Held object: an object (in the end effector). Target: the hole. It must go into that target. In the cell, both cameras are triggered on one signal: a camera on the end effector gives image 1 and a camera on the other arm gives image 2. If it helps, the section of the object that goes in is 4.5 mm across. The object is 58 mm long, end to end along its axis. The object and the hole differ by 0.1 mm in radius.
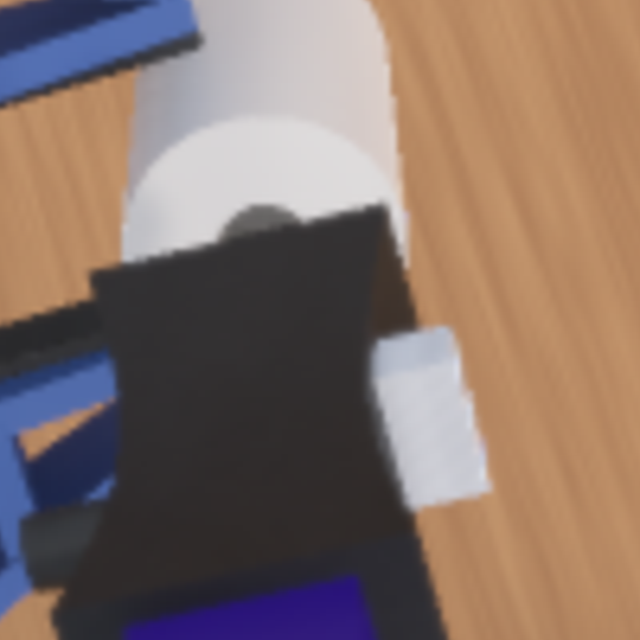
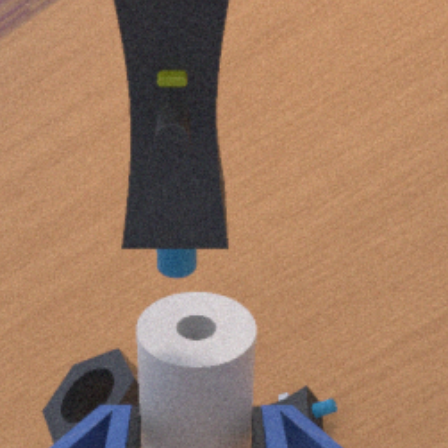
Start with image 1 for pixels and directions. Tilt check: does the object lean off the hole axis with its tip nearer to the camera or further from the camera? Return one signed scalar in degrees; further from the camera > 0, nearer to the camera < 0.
0
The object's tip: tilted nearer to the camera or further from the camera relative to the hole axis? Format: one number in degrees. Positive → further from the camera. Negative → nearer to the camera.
0
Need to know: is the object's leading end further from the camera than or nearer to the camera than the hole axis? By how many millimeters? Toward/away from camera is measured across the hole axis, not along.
Nearer, 2.3 mm
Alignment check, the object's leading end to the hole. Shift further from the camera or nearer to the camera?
Further
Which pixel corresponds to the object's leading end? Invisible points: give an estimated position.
(265, 277)
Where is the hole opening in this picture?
(264, 248)
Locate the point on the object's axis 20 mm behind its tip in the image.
(268, 489)
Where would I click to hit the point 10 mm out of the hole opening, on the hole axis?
(265, 339)
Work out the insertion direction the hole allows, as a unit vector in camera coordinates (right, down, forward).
[0.00, -0.39, 0.92]
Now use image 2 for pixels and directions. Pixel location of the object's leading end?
(176, 267)
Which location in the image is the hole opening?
(196, 327)
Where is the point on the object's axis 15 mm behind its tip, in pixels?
(175, 148)
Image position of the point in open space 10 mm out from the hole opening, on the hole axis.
(196, 256)
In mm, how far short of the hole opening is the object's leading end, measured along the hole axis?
8.1 mm
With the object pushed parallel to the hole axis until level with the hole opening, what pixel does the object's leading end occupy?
(177, 324)
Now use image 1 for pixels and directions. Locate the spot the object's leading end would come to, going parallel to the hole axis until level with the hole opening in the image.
(265, 206)
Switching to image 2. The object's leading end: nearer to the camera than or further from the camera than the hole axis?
Further
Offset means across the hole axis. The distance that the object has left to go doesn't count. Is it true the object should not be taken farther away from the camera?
Yes
